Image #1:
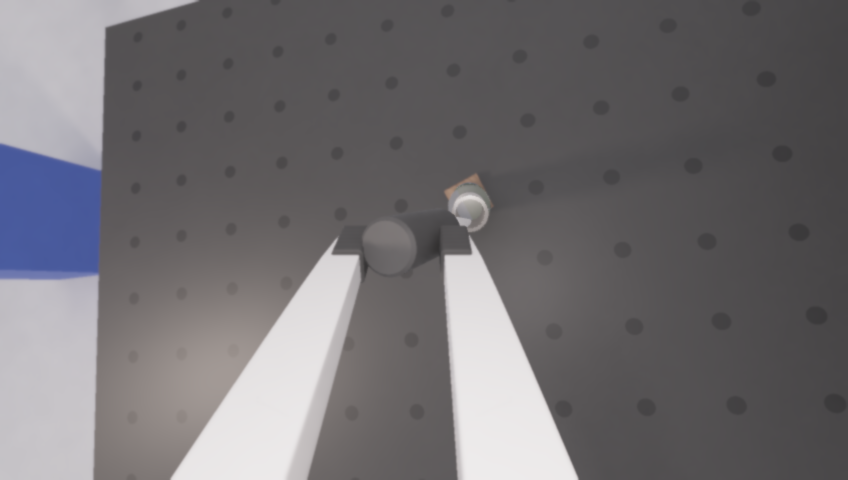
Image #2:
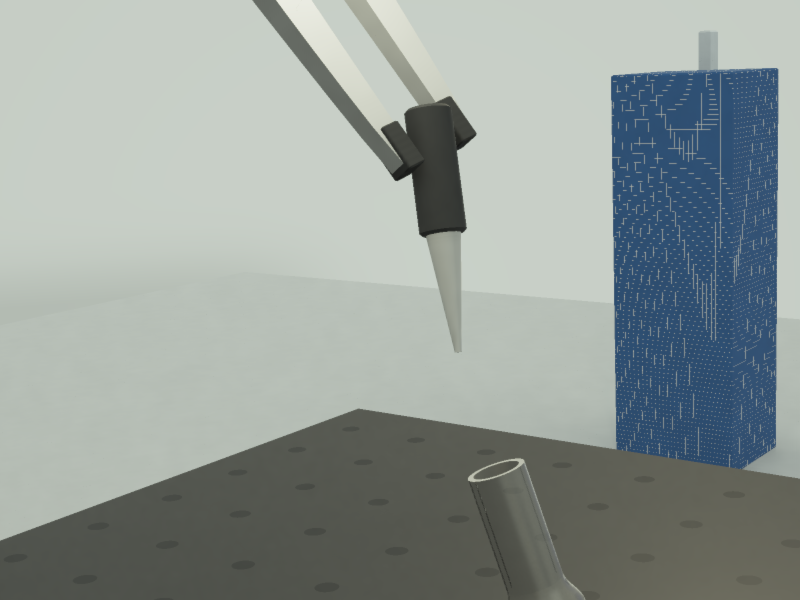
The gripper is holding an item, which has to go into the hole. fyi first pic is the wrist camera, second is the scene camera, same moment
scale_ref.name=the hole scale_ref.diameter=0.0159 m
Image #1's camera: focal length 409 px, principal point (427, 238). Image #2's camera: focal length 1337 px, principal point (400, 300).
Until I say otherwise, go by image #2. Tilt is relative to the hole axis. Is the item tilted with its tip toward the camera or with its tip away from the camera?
It's tilted 10° with its tip toward the camera.
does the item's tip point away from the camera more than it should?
no
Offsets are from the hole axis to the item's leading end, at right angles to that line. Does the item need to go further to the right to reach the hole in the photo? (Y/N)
N
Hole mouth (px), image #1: (470, 213)
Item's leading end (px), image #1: (468, 221)
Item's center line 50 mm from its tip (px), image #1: (429, 234)
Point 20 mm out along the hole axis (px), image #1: (470, 217)
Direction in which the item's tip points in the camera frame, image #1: [0.35, -0.12, 0.93]
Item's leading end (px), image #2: (458, 352)
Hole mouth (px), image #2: (496, 470)
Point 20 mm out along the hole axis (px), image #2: (476, 413)
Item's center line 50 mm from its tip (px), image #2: (439, 202)
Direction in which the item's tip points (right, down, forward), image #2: [0.12, 0.99, -0.07]
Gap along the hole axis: 0.0412 m
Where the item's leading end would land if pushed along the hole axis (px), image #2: (498, 468)
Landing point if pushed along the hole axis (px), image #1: (468, 212)
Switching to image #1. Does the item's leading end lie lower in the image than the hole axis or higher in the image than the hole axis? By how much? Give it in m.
Higher, 0.0005 m
